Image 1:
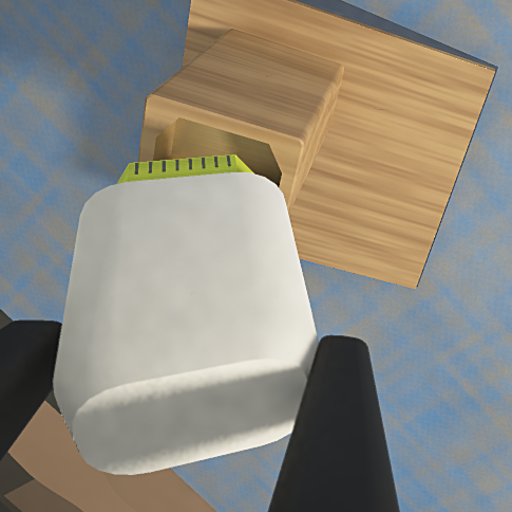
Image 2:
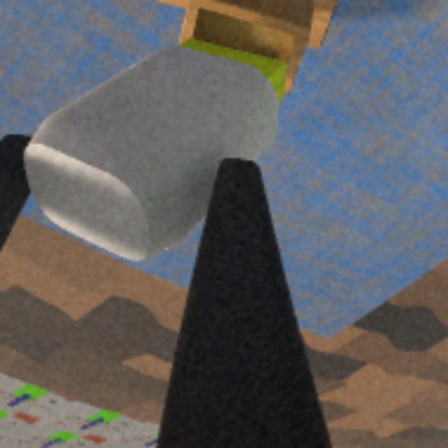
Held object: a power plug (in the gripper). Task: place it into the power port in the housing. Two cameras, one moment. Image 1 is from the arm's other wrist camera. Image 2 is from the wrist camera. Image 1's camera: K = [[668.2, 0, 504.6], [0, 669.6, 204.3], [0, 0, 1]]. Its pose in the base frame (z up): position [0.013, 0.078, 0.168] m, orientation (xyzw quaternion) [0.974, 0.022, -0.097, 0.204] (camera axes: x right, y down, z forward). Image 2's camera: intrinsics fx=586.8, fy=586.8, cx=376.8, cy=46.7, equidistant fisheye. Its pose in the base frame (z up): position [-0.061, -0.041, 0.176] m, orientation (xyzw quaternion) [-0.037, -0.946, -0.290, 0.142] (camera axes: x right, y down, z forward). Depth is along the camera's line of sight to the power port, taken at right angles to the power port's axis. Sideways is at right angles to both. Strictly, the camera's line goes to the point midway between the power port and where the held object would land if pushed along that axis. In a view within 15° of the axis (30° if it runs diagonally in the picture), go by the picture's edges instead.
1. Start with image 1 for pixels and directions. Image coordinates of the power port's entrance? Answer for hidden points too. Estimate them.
(219, 162)

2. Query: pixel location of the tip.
(189, 190)

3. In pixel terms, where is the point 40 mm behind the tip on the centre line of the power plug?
(197, 360)

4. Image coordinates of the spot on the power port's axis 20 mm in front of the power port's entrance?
(179, 214)

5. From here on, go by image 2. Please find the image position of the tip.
(236, 77)

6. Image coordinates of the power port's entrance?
(241, 46)

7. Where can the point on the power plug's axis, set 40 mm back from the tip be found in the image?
(118, 172)

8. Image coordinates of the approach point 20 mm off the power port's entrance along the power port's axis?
(226, 94)

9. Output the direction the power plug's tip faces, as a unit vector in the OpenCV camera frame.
[0.29, -0.34, 0.90]

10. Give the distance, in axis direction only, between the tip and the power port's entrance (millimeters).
13 mm

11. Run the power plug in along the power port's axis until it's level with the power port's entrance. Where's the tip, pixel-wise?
(245, 48)

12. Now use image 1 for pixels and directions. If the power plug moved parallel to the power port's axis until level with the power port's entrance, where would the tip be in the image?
(213, 159)

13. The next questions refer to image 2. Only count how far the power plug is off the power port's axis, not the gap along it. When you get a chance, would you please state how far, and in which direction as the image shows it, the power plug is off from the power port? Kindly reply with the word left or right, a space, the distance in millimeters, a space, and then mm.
right 1 mm

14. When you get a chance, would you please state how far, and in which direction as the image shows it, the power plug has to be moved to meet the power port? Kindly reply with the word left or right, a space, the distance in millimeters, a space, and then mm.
left 1 mm

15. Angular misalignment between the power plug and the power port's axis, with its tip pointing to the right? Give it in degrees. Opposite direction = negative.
20.9

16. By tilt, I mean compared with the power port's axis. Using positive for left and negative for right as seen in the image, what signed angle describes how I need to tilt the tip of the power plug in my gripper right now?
20.9°

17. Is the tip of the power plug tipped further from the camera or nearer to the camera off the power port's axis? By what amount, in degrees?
Further, 0.3°

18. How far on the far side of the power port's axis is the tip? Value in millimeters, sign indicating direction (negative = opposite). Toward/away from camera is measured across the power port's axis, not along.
0

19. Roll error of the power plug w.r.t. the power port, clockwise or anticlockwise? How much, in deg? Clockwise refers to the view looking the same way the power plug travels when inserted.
Anticlockwise, 14.0°

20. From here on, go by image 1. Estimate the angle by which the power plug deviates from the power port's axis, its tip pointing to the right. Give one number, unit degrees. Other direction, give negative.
-19.6

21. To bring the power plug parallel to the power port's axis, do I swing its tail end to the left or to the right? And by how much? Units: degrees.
Left, 19.6°
